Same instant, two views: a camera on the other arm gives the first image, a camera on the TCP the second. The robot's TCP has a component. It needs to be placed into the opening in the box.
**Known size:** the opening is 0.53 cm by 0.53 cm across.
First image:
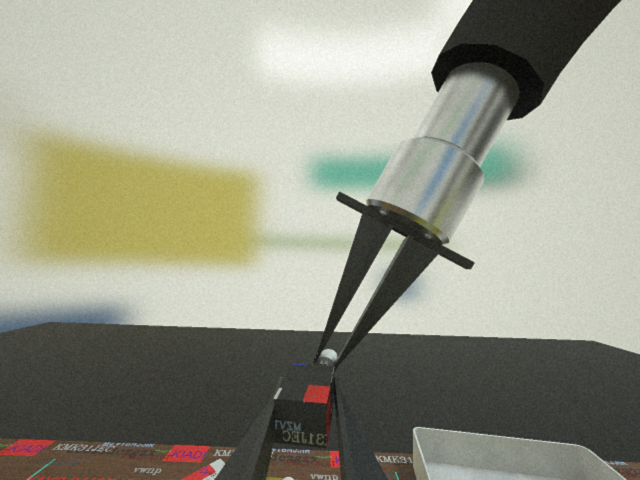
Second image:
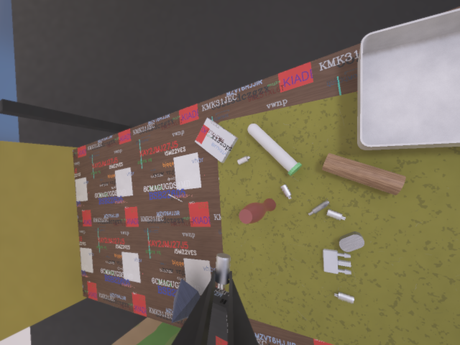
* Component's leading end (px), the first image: [323, 366]
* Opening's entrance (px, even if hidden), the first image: [322, 375]
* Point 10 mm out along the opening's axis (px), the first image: [324, 368]
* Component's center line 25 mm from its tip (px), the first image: [328, 356]
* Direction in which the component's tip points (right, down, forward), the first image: [-0.19, -0.11, -0.98]
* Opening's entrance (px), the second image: [223, 301]
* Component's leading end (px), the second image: [221, 287]
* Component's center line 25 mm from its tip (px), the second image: [223, 258]
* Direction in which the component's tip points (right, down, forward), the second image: [-0.06, 1.00, 0.00]
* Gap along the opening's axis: 12.0 mm
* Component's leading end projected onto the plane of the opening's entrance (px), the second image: [222, 300]
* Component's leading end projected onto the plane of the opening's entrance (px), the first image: [320, 375]
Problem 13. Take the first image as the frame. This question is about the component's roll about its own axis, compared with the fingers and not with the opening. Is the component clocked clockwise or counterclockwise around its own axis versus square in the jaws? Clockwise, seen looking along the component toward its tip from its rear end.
Clockwise
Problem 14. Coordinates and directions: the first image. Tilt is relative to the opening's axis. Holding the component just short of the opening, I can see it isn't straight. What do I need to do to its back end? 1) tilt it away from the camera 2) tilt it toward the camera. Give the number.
2
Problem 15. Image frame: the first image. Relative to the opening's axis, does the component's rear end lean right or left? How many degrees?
Right, 4.1°
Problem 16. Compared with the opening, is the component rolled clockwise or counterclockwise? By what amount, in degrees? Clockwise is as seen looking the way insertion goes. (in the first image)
Hard to tell from this view: somewhere between 25.0° clockwise and 8.0° counterclockwise. A closer look or another angle would help.
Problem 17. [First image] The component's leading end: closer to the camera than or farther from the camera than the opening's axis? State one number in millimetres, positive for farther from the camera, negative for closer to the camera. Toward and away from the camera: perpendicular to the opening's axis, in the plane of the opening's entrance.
+0.4
